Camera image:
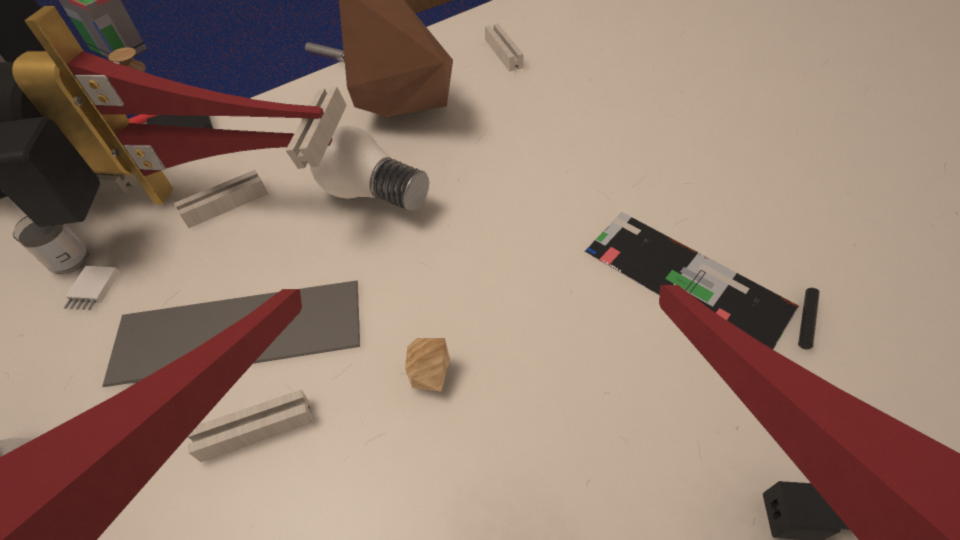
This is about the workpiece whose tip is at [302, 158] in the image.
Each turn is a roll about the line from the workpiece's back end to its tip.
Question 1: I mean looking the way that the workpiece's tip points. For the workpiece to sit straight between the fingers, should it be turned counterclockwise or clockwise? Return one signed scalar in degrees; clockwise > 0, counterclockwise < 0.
-11

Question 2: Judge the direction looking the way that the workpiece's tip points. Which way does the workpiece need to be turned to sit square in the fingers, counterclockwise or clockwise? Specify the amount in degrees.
11 deg counterclockwise
